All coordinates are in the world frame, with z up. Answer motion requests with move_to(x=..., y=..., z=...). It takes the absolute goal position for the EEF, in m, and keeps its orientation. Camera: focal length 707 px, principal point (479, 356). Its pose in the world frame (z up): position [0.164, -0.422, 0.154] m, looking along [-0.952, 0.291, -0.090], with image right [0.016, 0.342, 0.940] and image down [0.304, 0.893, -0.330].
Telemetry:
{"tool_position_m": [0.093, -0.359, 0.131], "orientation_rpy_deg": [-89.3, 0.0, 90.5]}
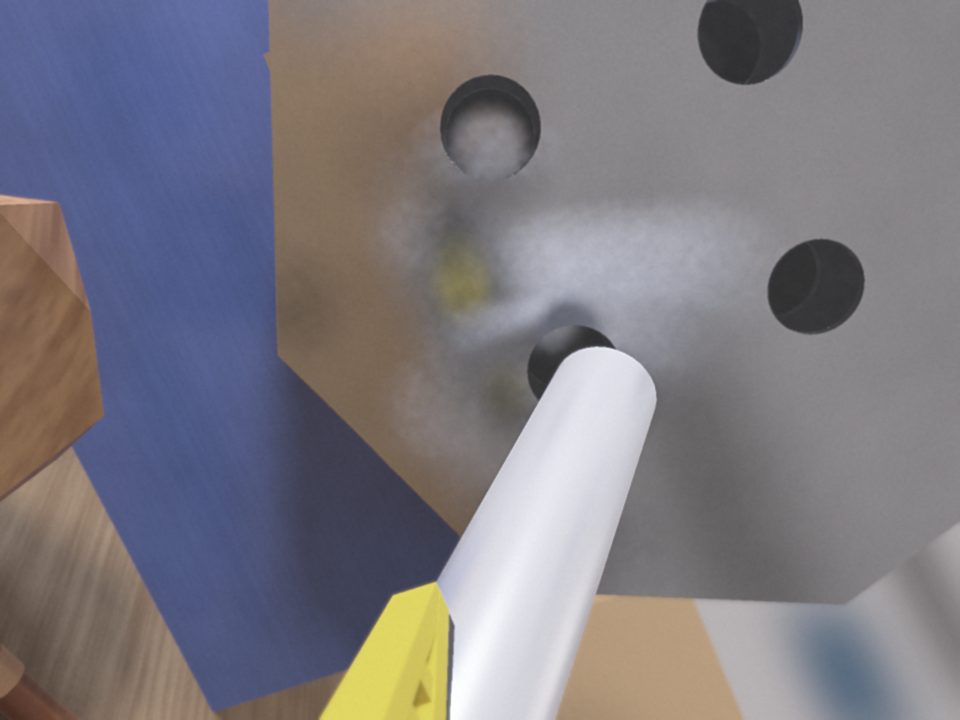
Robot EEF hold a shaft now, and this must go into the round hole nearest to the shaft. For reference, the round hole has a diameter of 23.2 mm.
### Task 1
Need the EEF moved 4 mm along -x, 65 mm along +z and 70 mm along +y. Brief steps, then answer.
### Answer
Now at [0.093, -0.359, 0.131]
Move by [-0.004, 0.070, 0.065]
x: 0.093 - 0.004 = 0.089
y: -0.359 + 0.070 = -0.289
z: 0.131 + 0.065 = 0.196
Answer: move_to(x=0.089, y=-0.289, z=0.196)
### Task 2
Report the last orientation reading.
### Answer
[-89.3, 0.0, 90.5]
